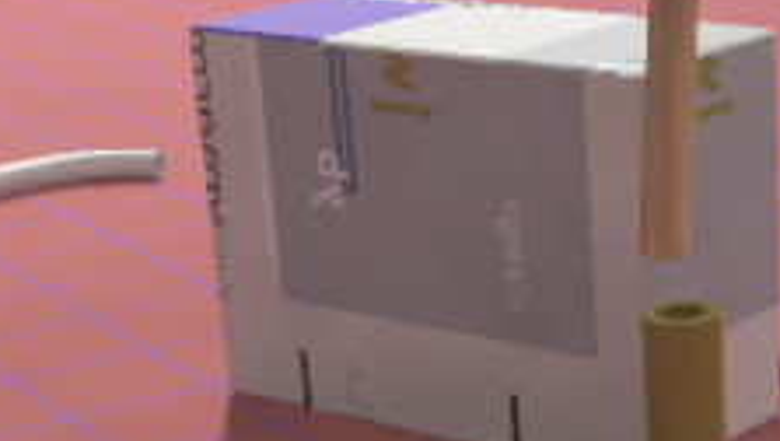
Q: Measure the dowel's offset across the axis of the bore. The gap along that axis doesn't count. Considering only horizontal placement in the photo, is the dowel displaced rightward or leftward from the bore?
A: It's displaced leftward.

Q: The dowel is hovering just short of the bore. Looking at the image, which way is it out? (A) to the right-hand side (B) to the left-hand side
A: B

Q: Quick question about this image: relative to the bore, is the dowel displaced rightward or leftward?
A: It's displaced leftward.

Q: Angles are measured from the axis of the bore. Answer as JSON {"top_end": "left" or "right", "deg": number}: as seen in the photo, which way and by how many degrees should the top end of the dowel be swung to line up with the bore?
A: {"top_end": "left", "deg": 5}

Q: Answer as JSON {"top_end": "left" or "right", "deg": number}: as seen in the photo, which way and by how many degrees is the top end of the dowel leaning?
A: {"top_end": "right", "deg": 5}

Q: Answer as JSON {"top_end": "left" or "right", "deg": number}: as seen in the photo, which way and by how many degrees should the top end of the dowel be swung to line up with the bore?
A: {"top_end": "left", "deg": 5}

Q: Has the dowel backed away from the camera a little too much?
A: Yes
